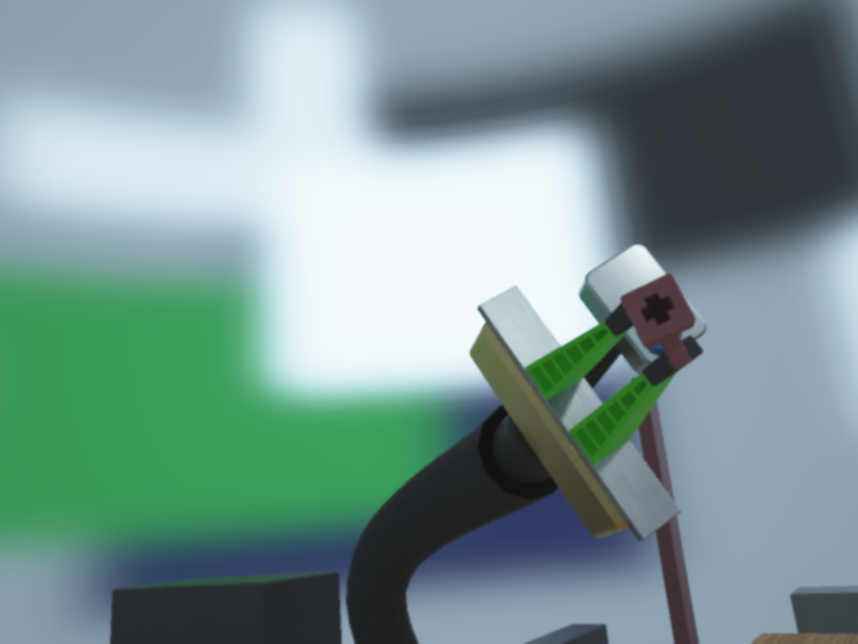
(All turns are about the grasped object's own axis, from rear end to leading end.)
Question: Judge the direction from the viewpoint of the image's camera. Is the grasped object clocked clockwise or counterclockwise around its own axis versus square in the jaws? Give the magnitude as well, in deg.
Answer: clockwise, 10°
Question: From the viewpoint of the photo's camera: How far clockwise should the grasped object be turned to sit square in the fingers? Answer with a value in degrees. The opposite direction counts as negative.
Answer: -10
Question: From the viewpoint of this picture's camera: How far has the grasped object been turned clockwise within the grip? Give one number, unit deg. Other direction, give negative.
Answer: 10
